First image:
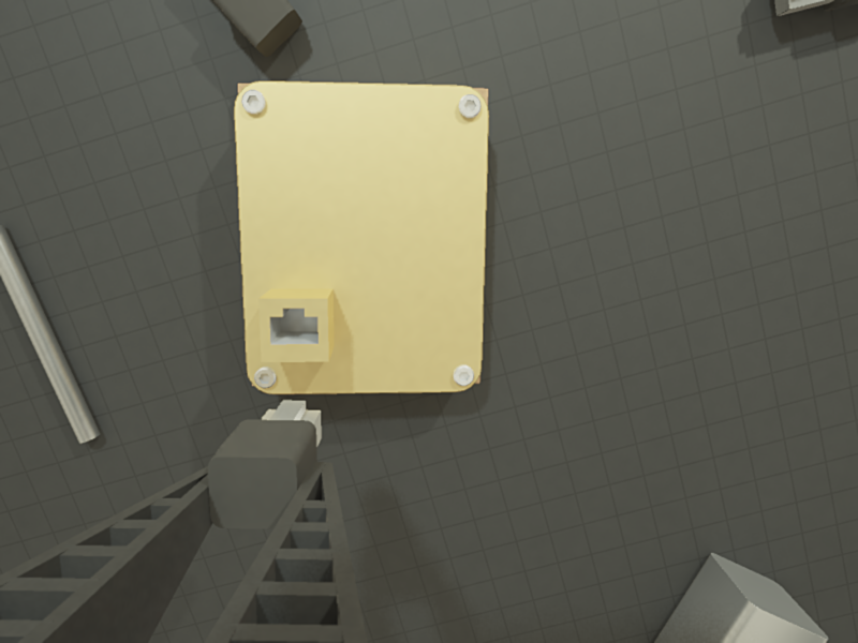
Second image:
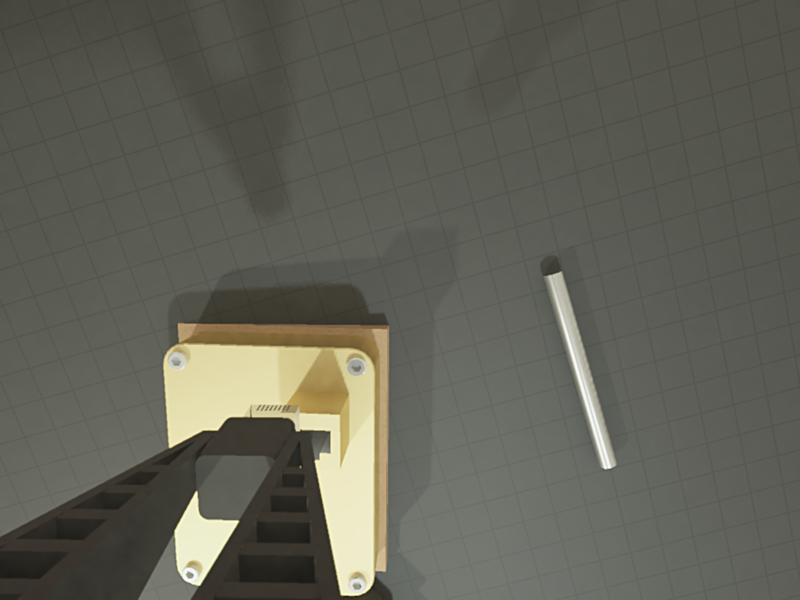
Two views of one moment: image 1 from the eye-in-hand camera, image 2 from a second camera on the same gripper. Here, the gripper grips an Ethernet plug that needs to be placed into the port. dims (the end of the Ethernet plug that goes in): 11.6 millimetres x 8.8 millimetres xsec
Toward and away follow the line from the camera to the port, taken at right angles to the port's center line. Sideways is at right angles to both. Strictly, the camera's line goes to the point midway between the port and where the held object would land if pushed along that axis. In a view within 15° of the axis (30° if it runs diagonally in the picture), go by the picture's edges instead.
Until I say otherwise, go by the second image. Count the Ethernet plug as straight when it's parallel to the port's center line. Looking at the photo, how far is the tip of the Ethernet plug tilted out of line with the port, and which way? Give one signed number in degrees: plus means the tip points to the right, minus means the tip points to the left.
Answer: -4°
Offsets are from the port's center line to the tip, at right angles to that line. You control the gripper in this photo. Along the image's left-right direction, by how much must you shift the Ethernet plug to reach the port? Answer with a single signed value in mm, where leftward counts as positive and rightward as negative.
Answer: -11.0 mm
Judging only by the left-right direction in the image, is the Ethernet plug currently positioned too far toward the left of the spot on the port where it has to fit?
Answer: Yes
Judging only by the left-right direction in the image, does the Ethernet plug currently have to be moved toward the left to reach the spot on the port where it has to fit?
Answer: No
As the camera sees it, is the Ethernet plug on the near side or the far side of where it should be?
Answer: the near side
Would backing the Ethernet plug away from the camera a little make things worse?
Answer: No
